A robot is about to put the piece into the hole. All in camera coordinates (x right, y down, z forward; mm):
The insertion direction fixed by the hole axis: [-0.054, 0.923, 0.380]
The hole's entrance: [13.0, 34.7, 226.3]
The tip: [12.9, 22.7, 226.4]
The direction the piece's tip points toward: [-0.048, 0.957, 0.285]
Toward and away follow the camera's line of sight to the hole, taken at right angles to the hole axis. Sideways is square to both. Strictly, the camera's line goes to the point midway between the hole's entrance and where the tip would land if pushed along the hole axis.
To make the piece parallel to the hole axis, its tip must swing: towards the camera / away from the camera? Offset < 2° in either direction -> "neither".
away

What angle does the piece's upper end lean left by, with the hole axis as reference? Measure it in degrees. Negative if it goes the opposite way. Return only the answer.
0.9

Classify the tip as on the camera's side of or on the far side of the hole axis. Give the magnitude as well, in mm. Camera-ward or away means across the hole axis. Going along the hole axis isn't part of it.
4.5 mm to the far side

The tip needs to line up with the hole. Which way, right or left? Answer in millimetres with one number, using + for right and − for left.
1.1
